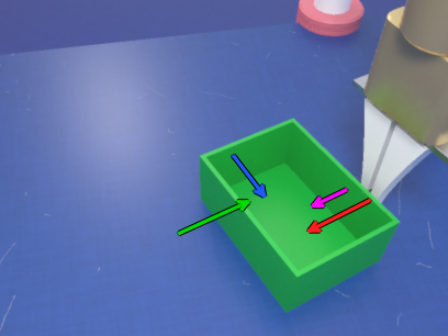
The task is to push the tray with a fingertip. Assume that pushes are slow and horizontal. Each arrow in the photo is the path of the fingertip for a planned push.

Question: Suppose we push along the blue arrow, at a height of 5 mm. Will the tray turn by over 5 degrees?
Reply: No
